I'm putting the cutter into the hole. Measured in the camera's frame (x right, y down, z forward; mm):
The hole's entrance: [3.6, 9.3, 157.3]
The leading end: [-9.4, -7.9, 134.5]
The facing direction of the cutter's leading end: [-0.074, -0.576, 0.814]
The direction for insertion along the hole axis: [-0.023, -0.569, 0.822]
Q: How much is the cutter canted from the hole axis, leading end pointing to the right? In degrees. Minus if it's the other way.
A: -3
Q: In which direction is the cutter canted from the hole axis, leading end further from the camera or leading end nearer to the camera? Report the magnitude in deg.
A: Nearer, 1 degree
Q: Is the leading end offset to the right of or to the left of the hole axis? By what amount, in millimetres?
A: Left, 13 mm
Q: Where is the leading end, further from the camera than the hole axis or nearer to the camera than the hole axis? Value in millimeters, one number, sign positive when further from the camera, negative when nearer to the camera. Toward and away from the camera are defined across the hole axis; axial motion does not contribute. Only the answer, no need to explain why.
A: -27
